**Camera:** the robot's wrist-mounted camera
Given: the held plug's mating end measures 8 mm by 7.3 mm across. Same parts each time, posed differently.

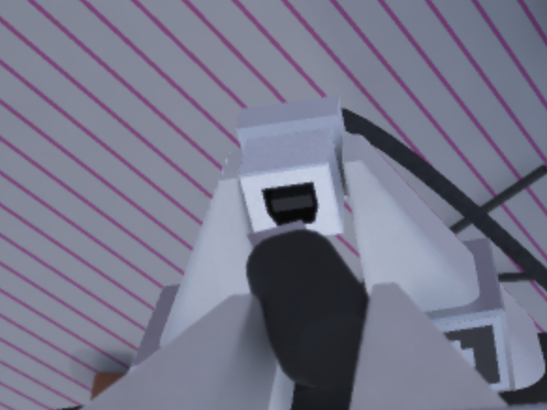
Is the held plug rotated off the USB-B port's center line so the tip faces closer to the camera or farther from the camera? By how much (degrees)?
Farther, 17°
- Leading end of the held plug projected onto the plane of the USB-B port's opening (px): (286, 191)
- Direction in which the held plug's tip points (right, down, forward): [-0.37, -0.25, 0.89]

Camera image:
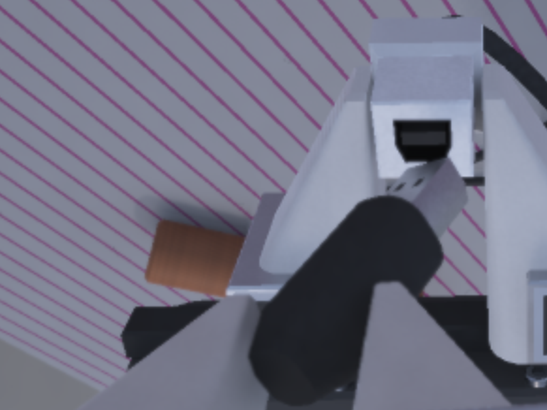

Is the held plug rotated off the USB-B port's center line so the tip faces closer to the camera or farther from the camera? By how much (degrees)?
Closer, 5°
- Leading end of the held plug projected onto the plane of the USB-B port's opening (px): (444, 150)
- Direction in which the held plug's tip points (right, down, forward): [0.41, -0.58, 0.70]

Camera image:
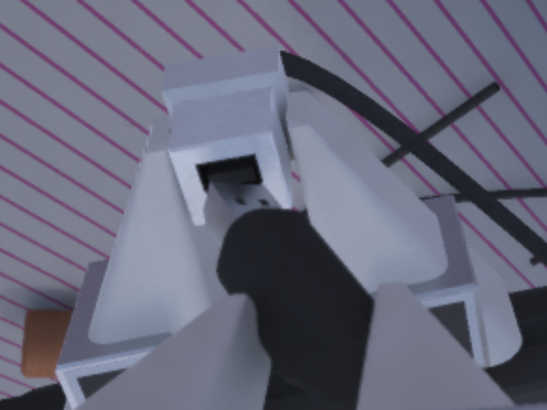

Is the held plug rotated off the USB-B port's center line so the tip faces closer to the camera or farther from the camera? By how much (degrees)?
Farther, 6°
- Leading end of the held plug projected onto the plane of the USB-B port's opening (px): (231, 194)
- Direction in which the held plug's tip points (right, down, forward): [-0.55, -0.48, 0.69]

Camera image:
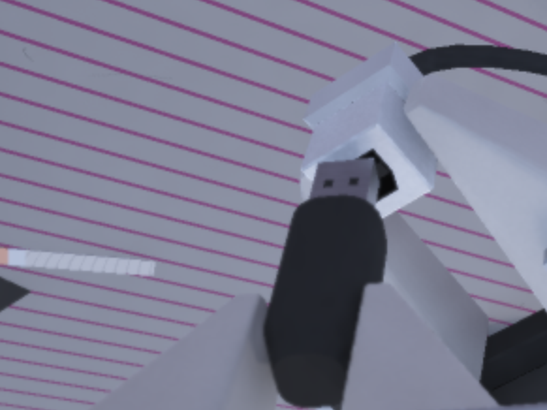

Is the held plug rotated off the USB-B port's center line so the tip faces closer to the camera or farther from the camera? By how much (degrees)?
Closer, 2°
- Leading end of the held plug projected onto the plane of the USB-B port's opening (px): (352, 172)
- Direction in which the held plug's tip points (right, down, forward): [-0.02, -0.60, 0.80]
